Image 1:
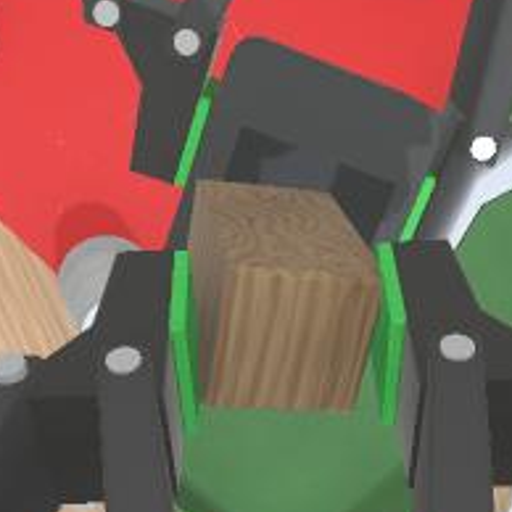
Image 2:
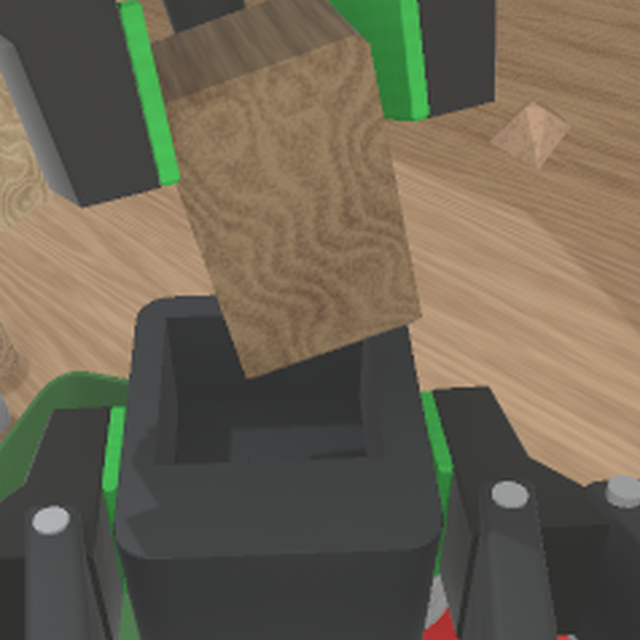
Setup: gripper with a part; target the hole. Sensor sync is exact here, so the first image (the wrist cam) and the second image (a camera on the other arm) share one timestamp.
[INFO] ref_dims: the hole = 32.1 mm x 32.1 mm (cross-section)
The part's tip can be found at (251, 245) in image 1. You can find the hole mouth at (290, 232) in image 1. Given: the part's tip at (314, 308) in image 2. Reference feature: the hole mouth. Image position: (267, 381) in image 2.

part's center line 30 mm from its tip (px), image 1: (286, 323)
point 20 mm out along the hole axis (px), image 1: (294, 257)
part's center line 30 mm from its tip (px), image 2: (256, 104)
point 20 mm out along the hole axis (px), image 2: (262, 271)
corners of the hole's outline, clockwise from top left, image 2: (165, 317), (364, 309), (385, 456), (154, 465)
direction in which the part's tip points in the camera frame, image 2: [0.26, 0.70, 0.66]
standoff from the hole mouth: 11 mm
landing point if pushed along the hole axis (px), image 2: (314, 368)
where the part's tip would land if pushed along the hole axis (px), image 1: (252, 232)
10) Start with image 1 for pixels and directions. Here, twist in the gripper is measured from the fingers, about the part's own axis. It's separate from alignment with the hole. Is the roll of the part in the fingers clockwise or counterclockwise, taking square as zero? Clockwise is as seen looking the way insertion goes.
clockwise
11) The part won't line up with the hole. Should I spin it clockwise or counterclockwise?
Spin it 11° clockwise.
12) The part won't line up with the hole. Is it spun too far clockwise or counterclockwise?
It's spun 11° too far counterclockwise.
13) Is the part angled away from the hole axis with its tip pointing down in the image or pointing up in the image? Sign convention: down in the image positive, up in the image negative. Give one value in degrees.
-10
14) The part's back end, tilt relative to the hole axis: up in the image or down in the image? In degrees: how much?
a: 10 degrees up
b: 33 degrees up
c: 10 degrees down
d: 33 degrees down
c
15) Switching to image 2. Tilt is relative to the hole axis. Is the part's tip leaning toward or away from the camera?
It's leaning toward the camera.
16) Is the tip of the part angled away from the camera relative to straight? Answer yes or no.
no
